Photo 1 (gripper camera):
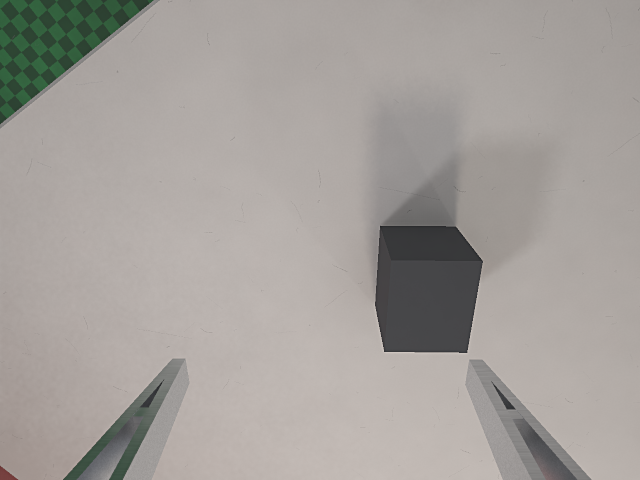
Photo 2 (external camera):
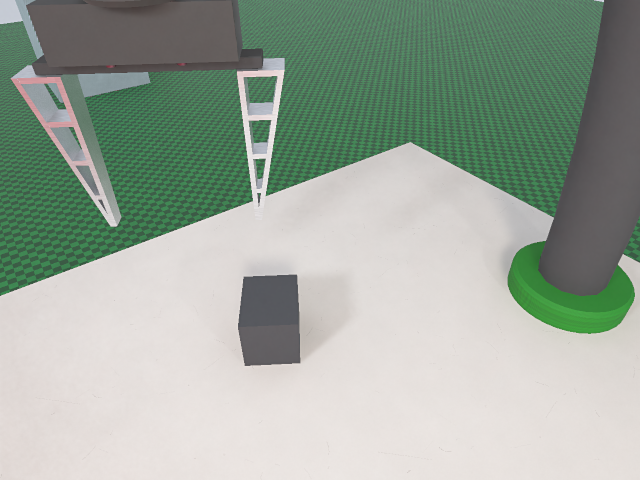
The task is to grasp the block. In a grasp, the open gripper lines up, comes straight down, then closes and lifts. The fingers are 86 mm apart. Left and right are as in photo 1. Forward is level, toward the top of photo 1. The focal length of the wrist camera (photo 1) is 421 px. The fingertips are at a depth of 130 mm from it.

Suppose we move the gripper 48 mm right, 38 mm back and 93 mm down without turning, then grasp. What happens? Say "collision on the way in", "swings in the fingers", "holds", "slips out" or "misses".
holds

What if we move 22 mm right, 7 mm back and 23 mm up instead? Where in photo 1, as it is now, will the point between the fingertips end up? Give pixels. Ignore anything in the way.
(408, 451)

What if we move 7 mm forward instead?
(326, 353)

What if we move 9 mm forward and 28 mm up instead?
(326, 423)

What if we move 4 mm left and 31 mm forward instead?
(312, 283)

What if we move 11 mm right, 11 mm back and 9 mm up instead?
(363, 422)

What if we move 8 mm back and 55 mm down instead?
(326, 300)
